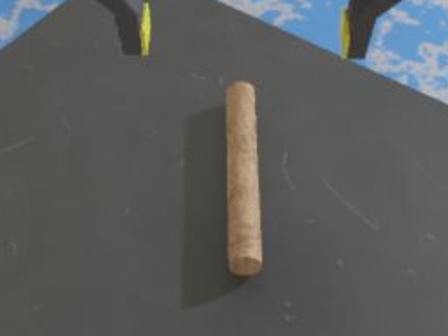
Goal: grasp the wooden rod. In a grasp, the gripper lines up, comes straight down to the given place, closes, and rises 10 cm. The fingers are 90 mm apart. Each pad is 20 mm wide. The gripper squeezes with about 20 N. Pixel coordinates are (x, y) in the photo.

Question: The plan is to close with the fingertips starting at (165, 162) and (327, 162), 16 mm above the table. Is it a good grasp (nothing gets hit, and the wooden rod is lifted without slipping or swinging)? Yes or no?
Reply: No
